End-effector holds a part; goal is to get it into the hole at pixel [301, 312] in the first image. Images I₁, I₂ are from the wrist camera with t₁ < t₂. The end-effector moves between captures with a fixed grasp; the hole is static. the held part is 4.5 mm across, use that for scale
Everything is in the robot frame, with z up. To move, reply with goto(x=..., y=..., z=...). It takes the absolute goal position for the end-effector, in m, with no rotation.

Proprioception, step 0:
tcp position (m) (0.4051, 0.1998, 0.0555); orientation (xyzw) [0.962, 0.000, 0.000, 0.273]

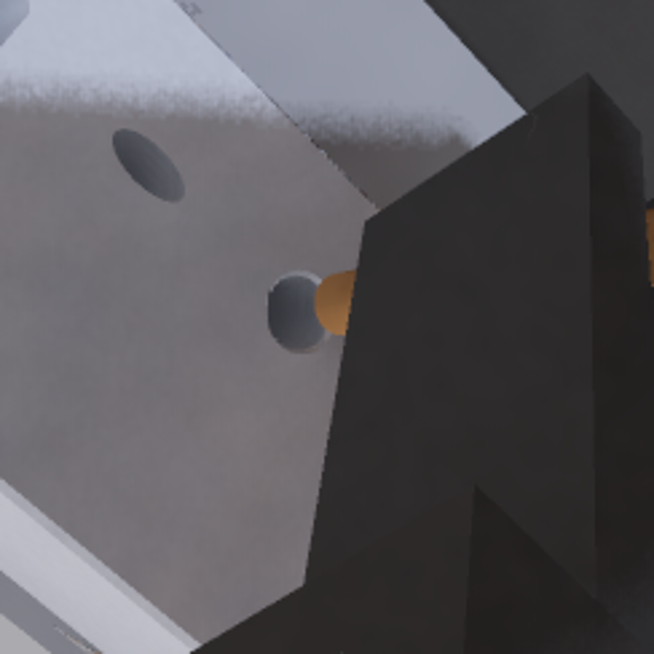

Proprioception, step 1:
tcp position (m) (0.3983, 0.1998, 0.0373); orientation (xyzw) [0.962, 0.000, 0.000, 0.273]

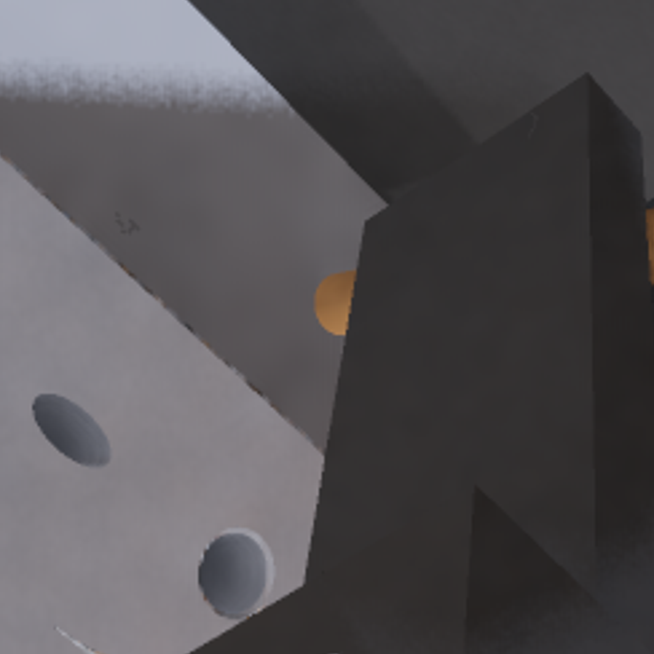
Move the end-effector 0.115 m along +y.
goto(x=0.3983, y=0.3148, z=0.0373)
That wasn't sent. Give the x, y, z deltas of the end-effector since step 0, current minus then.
(-0.0068, 0.0000, -0.0182)
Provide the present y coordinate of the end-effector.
0.1998 m
